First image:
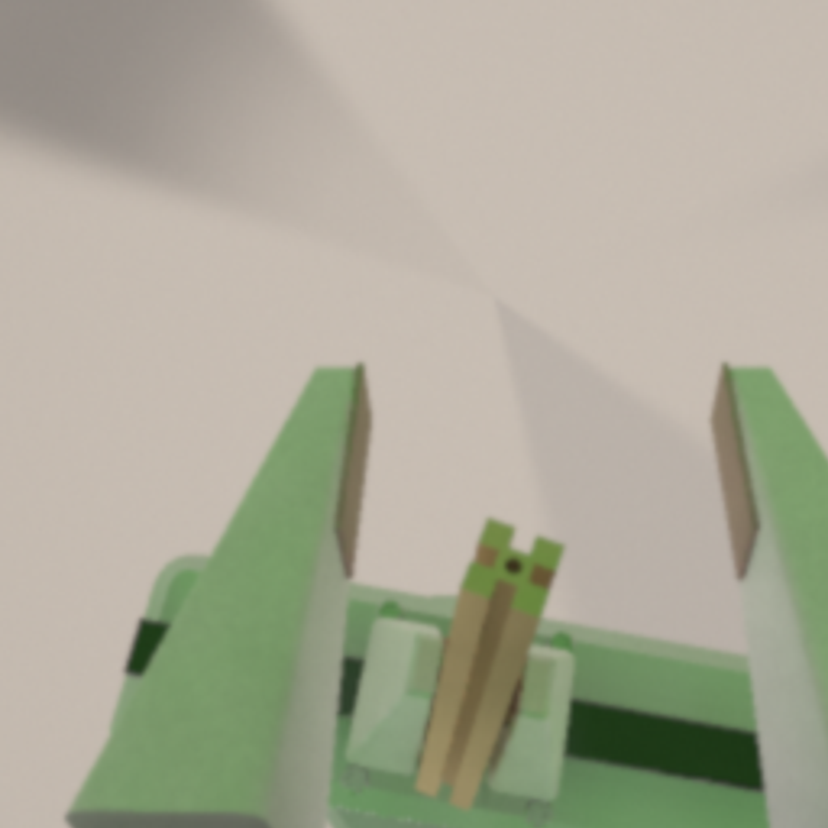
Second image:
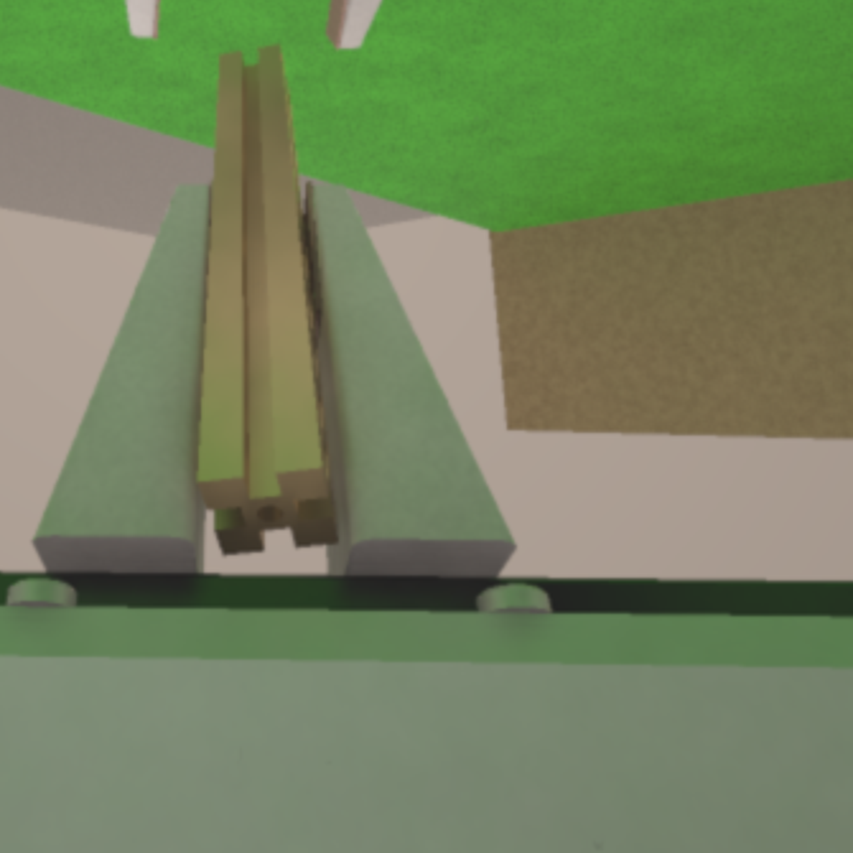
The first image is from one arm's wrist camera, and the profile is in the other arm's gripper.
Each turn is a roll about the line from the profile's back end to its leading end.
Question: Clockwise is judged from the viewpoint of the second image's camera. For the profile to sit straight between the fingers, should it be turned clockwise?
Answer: Yes
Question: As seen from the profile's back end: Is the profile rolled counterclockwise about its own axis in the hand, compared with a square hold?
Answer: Yes
